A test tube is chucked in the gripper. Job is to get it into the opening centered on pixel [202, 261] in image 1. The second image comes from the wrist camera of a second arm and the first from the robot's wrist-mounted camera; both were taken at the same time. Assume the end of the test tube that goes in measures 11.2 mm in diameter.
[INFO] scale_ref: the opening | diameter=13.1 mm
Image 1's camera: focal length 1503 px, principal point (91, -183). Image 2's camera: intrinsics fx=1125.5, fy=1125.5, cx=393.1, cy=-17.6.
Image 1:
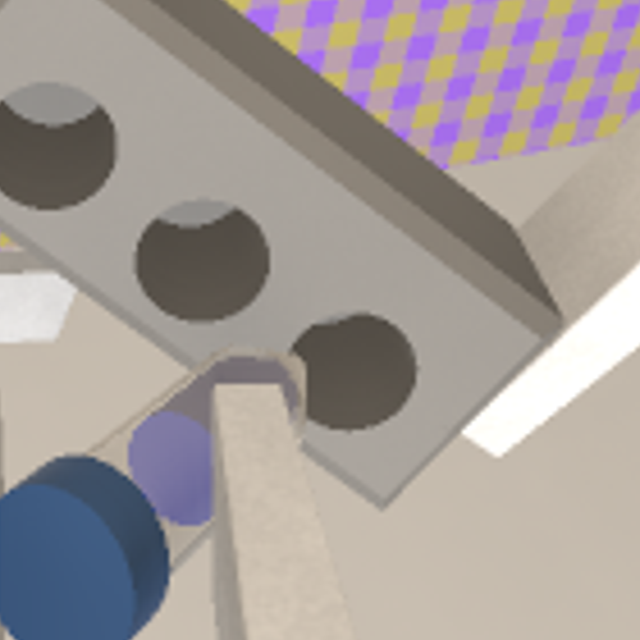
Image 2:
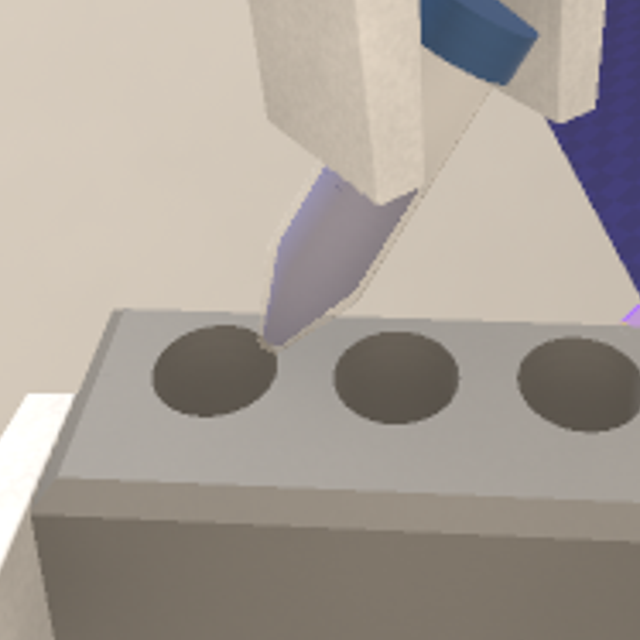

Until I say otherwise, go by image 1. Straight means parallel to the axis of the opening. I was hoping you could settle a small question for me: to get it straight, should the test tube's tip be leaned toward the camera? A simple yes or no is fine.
Yes
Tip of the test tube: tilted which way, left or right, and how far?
28° to the right
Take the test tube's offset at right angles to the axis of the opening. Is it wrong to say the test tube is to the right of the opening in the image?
No
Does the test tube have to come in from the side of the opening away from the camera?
Yes
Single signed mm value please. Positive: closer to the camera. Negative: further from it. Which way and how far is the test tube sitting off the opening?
-12.4
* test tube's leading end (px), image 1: (292, 367)
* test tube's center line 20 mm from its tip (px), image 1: (200, 448)
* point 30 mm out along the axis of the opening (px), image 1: (230, 460)
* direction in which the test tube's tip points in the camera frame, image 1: [0.51, -0.03, 0.86]
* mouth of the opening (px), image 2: (396, 375)
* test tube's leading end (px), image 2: (269, 344)
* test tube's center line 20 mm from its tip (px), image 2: (361, 194)
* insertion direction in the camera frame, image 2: [0.01, 0.91, 0.42]
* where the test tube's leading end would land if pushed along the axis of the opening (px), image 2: (269, 350)
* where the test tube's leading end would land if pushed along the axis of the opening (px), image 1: (291, 362)
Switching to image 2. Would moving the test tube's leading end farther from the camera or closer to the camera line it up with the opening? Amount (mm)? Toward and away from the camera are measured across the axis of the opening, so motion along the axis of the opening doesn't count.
4.8 mm closer
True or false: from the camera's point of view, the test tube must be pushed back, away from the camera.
False
